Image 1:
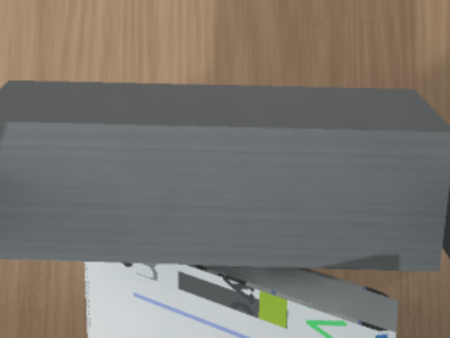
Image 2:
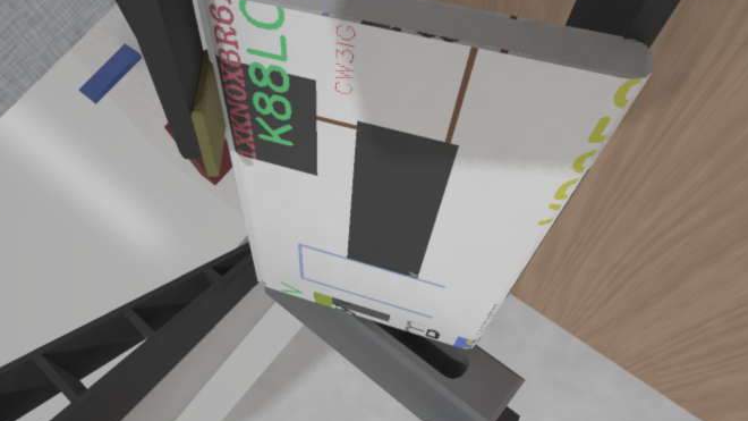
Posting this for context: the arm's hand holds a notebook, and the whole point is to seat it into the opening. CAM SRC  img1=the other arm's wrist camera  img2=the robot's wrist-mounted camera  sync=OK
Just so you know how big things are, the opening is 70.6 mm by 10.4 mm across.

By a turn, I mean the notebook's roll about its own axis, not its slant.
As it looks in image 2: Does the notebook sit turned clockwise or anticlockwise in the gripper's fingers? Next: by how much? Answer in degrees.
20 deg clockwise
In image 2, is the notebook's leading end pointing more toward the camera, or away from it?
Away
